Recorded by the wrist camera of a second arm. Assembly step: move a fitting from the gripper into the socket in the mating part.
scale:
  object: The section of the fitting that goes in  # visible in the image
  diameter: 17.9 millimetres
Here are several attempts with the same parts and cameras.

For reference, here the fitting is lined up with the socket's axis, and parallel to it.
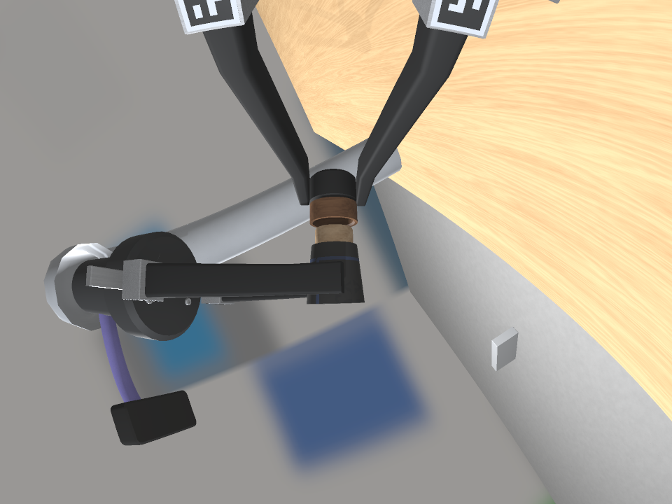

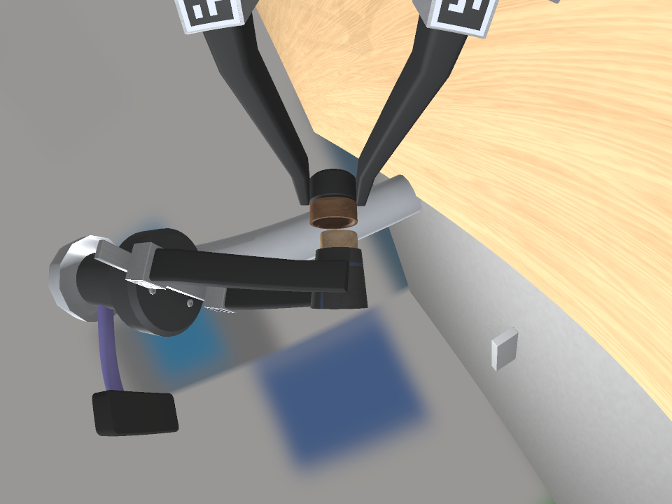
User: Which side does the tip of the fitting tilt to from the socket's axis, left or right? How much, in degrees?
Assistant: 1 deg right

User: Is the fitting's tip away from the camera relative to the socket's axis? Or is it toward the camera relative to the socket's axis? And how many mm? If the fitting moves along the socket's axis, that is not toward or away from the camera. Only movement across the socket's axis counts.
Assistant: 1 mm away

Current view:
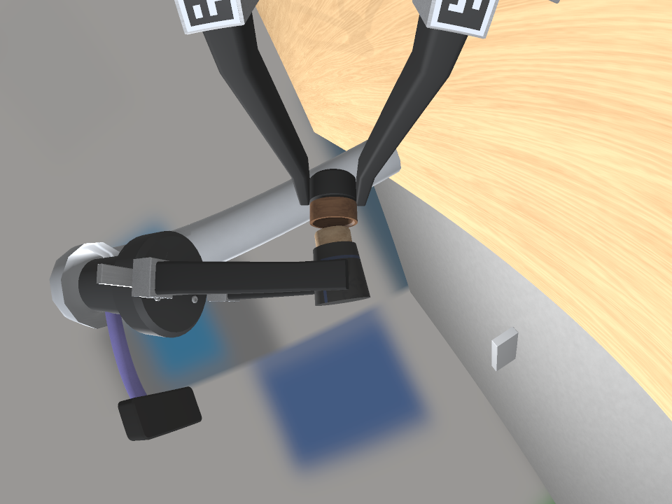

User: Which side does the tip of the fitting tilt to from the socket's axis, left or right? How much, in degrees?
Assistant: 7 deg left

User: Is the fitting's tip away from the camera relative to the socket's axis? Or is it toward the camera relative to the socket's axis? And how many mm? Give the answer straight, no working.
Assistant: 7 mm away

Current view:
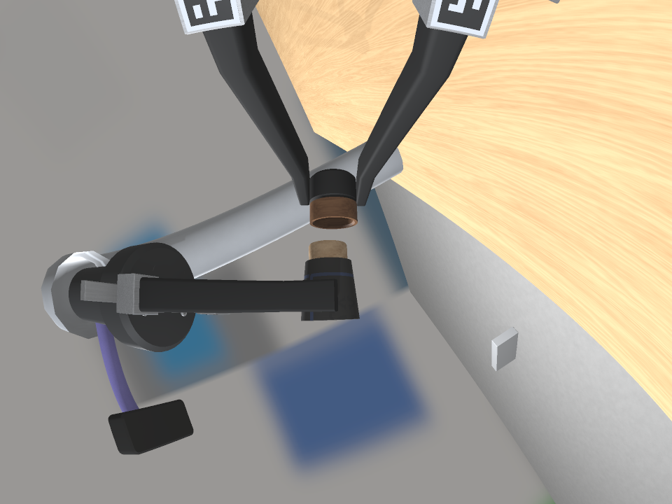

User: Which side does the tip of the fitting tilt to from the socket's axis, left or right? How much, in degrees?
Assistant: 1 deg left

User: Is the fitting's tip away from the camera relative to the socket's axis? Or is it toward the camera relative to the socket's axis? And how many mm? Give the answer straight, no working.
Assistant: 0 mm

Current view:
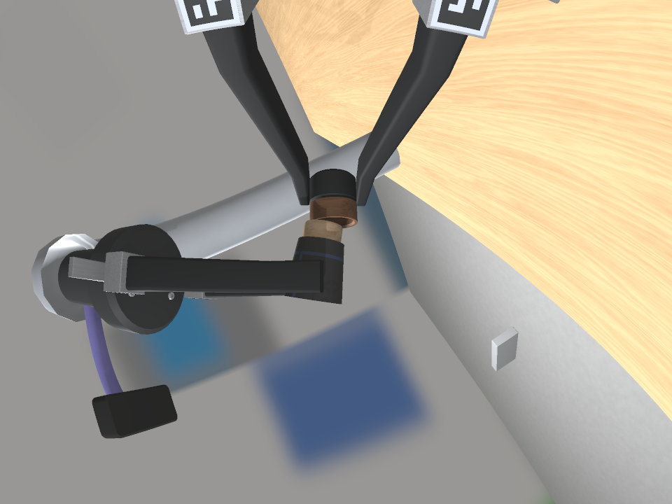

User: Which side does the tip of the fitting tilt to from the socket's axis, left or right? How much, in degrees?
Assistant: 9 deg right

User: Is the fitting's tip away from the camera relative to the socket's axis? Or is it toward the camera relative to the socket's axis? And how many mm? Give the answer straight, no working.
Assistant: 3 mm toward

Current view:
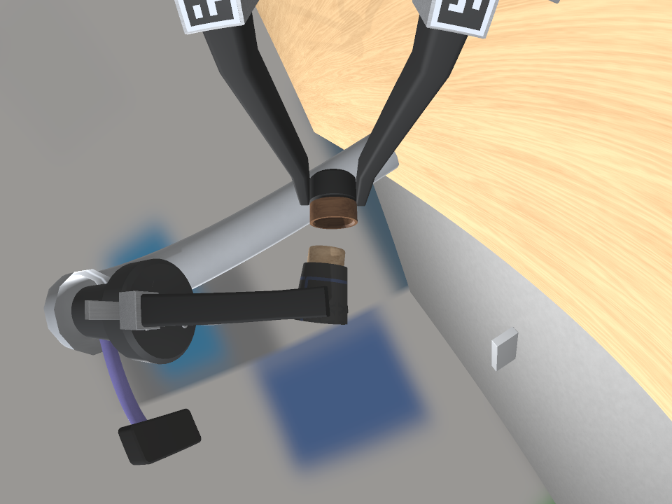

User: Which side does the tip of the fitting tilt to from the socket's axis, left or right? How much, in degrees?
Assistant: 7 deg right

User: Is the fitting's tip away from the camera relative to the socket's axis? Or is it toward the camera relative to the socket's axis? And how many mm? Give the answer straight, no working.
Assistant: 6 mm away

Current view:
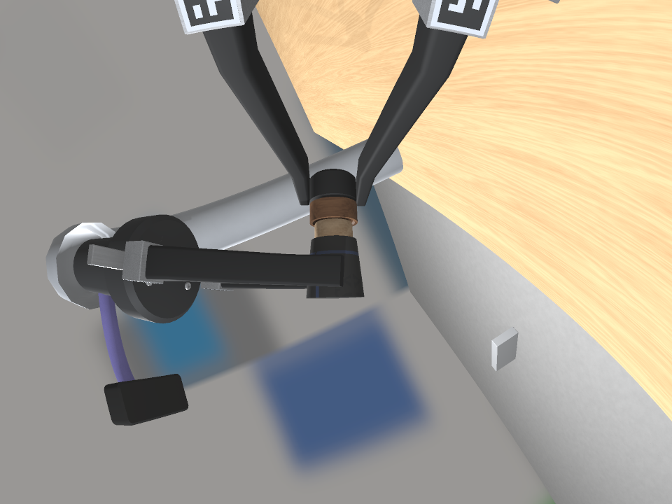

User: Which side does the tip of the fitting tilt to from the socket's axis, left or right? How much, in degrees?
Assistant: 0 deg

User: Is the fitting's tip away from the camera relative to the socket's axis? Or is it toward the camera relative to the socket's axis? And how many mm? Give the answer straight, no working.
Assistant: 0 mm

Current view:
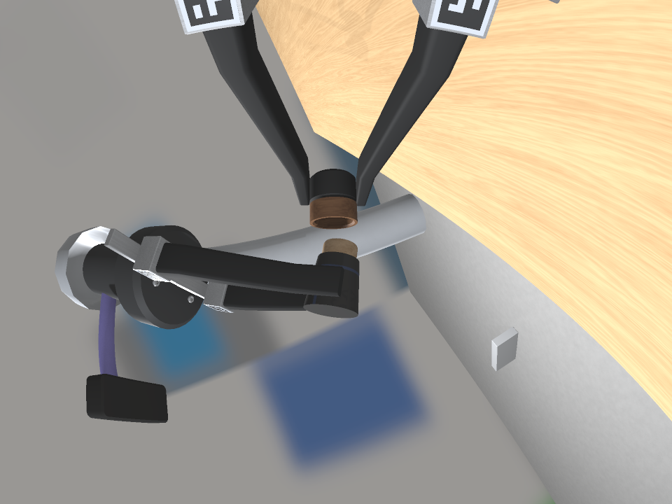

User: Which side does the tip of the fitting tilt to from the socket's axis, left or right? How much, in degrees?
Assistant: 10 deg right

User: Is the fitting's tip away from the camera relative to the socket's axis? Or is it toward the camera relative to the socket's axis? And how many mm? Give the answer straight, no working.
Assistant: 15 mm away
